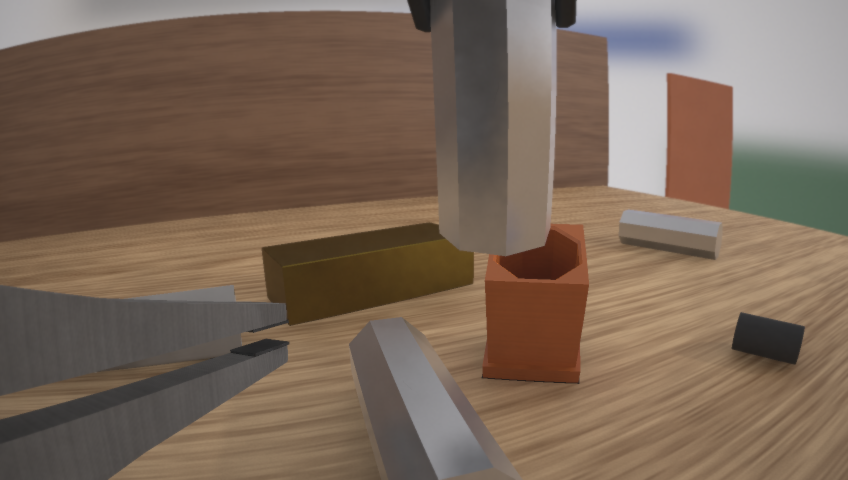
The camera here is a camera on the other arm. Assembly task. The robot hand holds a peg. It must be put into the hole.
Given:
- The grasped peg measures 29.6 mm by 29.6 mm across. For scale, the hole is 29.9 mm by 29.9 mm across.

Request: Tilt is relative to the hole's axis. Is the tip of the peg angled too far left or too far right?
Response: Too far left

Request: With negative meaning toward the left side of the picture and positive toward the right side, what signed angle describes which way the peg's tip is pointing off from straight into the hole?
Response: -2°

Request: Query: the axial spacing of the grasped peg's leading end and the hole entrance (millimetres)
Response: 27.5 mm

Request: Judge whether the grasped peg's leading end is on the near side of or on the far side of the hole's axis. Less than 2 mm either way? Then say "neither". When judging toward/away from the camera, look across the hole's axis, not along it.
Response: Near side

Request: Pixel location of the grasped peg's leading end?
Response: (495, 230)

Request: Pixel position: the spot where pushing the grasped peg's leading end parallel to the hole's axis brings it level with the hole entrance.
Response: (497, 301)

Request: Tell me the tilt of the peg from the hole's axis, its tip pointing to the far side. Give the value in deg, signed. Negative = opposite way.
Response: -11

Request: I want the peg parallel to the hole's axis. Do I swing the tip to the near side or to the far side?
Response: Far side

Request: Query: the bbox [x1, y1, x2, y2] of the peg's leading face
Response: [441, 210, 549, 255]

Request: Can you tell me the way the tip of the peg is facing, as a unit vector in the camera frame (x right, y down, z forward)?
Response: [0.05, 0.90, 0.43]

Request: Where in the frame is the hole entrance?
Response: (538, 250)

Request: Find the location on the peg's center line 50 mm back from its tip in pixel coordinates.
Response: (495, 49)

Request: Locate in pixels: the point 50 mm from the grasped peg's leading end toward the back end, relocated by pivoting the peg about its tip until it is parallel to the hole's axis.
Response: (486, 54)
